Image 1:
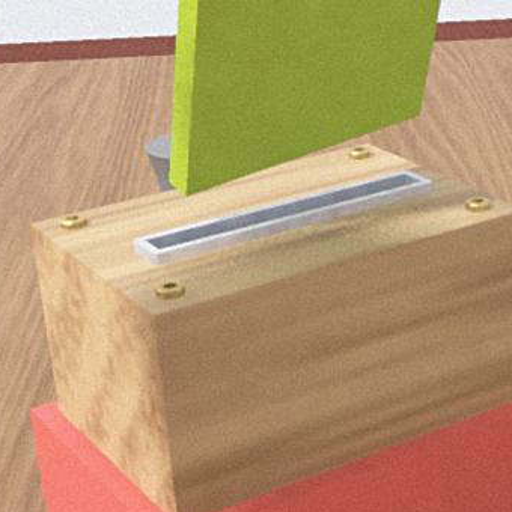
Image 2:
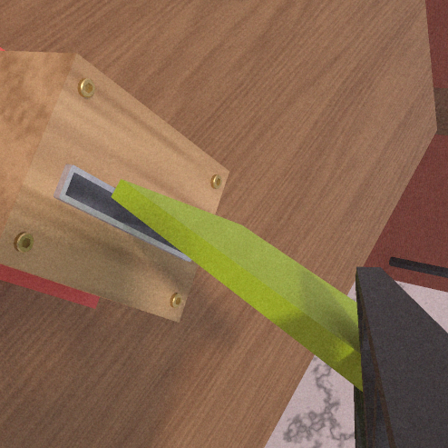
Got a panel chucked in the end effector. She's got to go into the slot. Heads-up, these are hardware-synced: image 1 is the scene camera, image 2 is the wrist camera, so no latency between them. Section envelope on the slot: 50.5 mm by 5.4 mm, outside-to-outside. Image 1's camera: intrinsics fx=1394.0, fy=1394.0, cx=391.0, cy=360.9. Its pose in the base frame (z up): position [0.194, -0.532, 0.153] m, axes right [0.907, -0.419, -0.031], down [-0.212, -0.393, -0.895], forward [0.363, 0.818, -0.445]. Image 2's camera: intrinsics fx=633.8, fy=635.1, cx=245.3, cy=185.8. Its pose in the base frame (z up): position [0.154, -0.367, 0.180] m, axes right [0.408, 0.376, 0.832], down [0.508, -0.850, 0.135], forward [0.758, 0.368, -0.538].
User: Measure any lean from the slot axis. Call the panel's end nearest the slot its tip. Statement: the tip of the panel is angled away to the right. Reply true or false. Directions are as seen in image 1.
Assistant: false
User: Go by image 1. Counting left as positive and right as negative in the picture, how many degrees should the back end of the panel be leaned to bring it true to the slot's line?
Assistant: 9°
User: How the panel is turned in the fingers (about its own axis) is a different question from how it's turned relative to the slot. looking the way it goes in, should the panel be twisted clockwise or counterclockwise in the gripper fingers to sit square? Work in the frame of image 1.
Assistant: counterclockwise
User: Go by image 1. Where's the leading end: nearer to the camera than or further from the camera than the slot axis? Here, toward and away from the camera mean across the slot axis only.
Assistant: Further
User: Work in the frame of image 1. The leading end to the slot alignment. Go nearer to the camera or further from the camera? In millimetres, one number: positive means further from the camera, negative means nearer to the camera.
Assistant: -7.7
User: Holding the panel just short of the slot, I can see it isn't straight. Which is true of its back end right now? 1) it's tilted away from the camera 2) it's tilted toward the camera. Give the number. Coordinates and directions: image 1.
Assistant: 2
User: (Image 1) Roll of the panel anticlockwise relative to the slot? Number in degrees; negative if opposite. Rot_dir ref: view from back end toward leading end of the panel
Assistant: 7
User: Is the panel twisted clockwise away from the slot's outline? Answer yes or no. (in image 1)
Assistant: No
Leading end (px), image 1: (301, 147)
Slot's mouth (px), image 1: (289, 209)
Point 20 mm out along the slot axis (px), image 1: (281, 91)
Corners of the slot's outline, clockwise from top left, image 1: (143, 240), (404, 173), (422, 181), (158, 249)
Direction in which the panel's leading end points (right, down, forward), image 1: [-0.15, 0.73, 0.67]
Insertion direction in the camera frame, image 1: [0.03, 0.89, 0.45]
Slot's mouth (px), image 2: (139, 219)
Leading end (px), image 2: (184, 212)
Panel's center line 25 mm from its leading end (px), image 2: (252, 260)
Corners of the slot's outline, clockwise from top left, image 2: (74, 172), (195, 238), (189, 256), (65, 194)
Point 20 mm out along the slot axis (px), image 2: (202, 233)
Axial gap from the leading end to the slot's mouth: 8.0 mm
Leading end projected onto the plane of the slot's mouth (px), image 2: (160, 207)
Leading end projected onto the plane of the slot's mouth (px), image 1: (303, 192)
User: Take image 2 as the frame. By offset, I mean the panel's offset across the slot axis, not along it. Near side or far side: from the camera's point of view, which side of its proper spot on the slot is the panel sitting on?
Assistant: Far side
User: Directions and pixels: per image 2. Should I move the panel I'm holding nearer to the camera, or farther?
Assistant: I should move it nearer.
